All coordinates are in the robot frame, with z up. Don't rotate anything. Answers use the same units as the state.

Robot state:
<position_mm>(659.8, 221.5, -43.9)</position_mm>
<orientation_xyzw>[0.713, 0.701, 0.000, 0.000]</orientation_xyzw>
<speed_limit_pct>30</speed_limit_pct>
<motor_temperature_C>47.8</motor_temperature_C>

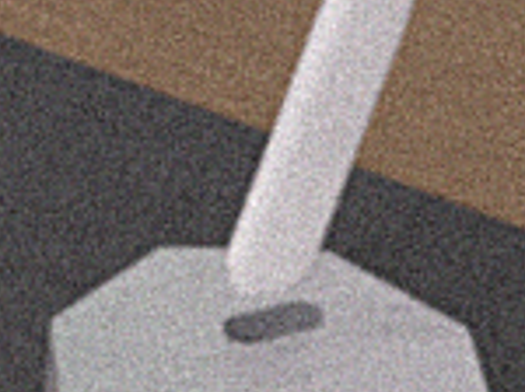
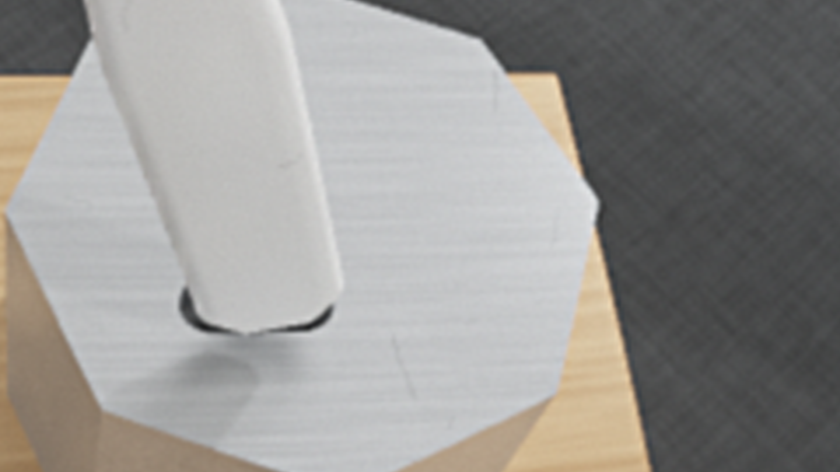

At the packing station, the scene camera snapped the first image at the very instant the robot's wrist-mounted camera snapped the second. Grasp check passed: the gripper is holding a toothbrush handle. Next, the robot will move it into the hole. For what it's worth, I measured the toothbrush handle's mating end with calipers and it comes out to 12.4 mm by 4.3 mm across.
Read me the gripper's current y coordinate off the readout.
221.5 mm
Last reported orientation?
[0.713, 0.701, 0.000, 0.000]
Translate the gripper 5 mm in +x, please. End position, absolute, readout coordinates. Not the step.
(664.8, 221.5, -43.9)
